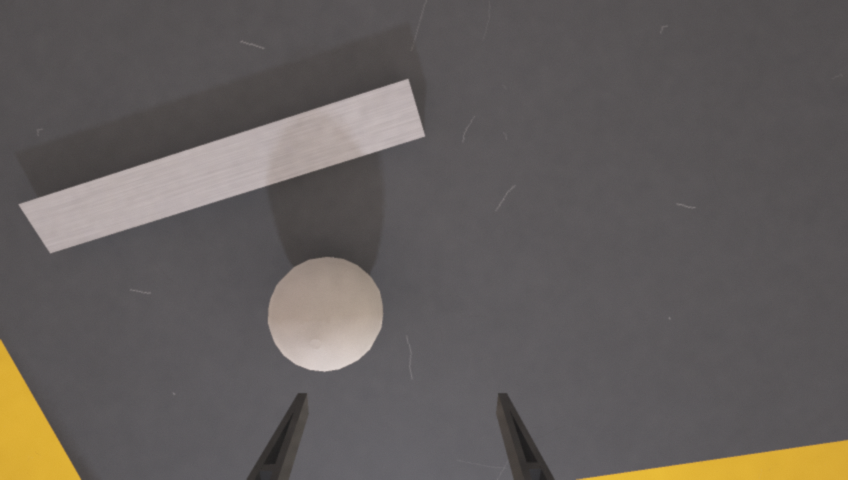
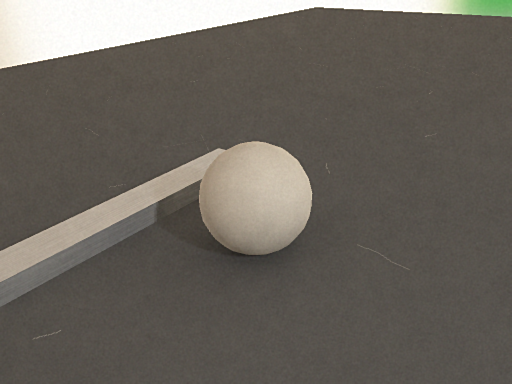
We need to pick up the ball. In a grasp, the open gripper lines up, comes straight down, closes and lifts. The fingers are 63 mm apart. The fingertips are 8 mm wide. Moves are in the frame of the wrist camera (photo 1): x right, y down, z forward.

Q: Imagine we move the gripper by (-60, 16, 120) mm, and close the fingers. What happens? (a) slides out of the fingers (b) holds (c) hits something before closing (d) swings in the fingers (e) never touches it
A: c

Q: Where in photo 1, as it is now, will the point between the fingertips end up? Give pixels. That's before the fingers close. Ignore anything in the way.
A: (315, 354)

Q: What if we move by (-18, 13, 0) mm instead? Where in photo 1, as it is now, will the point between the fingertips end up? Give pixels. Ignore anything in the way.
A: (349, 442)

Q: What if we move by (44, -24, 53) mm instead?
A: (505, 306)

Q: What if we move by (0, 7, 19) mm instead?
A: (405, 402)

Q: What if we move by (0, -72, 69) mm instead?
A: (410, 204)

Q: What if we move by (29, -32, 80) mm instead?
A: (466, 282)

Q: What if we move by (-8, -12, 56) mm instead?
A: (392, 331)

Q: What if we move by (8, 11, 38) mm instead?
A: (427, 393)
